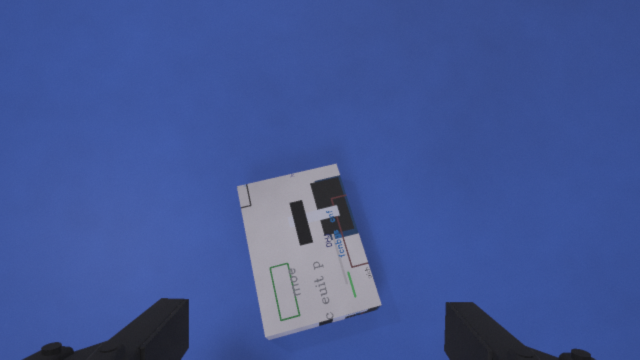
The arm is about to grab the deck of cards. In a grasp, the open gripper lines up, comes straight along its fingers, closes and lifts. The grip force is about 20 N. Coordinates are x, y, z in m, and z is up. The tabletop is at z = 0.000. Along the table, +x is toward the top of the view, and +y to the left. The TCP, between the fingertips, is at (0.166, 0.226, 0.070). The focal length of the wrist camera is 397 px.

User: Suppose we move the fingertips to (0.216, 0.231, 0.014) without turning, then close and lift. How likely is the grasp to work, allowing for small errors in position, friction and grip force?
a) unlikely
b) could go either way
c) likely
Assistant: b

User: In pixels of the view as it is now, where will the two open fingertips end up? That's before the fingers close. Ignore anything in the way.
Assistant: (222, 242) and (394, 244)

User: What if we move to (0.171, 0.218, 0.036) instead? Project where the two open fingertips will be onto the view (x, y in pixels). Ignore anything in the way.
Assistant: (229, 320) and (438, 323)

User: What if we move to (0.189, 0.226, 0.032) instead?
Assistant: (218, 282) and (415, 285)

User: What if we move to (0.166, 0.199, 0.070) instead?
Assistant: (260, 323) and (515, 326)
